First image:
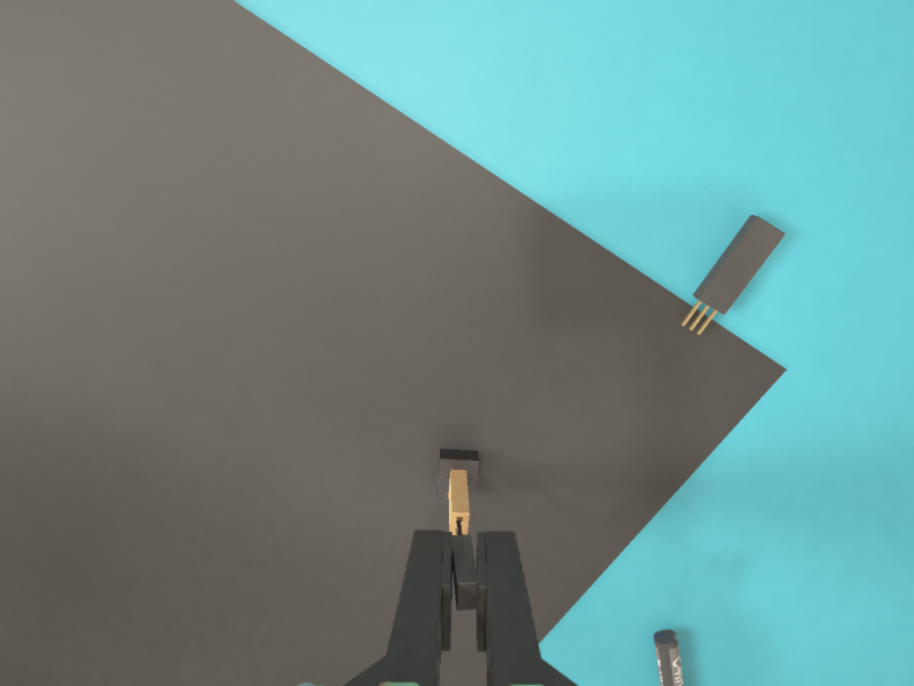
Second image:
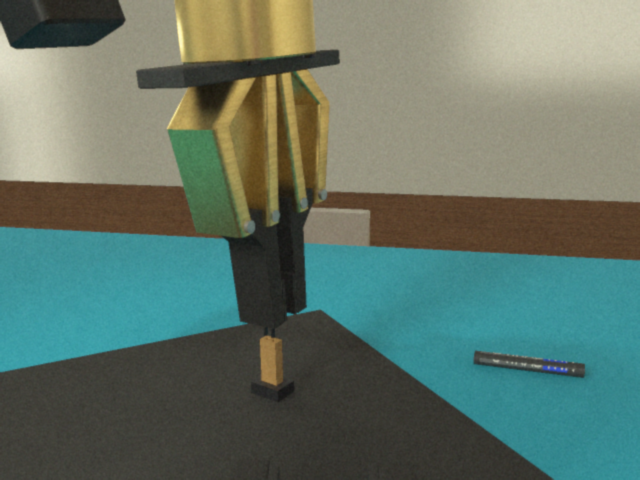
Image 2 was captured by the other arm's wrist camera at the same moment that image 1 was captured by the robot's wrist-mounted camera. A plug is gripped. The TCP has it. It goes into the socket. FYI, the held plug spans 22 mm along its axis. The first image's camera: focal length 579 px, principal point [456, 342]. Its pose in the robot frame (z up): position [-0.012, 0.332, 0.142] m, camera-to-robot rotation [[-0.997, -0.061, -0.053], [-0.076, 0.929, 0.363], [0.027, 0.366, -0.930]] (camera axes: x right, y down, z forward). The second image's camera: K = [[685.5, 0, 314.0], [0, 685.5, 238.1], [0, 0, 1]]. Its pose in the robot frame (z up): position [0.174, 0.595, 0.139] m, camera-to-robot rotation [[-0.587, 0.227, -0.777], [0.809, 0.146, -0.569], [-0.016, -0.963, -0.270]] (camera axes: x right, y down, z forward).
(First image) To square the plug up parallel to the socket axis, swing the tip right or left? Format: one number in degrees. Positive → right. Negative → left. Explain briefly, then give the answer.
Tip at [458, 527]
20 mm back along its center line: [466, 591]
If it were straight, that would be at [461, 588]
The difference has a component of 5.3 px right
At about 4.63 px/mm, that's 5.3 / 4.63 = 1.1 mm
Its tail end leans asin(1.1 / 20) = 3° that way, so its tip points left
So: 3

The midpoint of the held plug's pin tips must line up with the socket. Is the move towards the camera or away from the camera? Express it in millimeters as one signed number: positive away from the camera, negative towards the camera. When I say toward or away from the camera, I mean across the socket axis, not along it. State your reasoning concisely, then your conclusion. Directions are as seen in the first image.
The first image: tip at [458, 527], socket at [459, 525]
The second image: tip at [269, 336], socket at [270, 339]
Let g be the gap along the axis, d the offset away from the first image's camera, and s the offset to the right in the first image
s ≈ -0.3 mm
In the first image it looks 0.4 mm out along the axis: 0.63 g + 0.78 d = 0.4
In the second image it looks 1.2 mm out along the axis: 0.91 g - 0.23 d + 0.34 s = 1.2
Solving: g = 1.3 mm, d = -0.5 mm
So: 0.5

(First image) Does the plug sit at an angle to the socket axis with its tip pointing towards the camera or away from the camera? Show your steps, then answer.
If it were straight, the plug would be seen about 39° from end-on
It's seen about 42° from end-on
Its tail end leans 42 - 39 = 3° away from the camera, so its tip points towards the camera
So: Towards
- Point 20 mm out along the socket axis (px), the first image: [462, 586]
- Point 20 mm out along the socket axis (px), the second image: [269, 293]
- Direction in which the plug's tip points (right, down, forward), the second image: [-0.05, 0.97, 0.24]
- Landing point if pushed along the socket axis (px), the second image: [269, 339]
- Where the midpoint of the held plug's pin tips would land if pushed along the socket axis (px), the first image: [458, 524]
